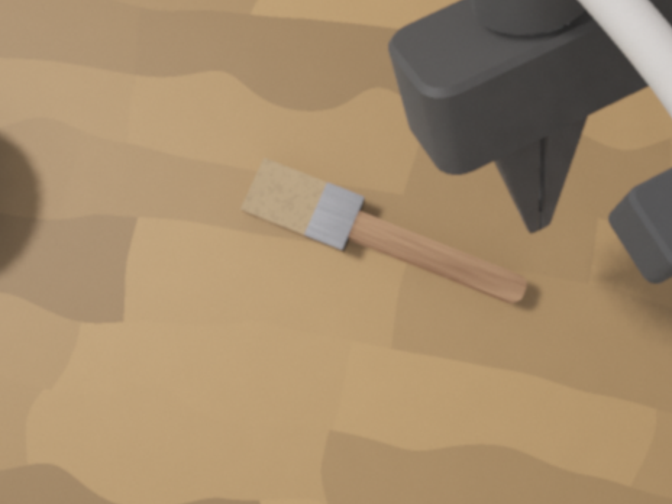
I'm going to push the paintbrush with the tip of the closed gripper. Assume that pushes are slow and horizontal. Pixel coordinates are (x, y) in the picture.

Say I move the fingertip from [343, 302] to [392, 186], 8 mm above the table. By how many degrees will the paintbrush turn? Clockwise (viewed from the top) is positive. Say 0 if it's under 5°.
-32
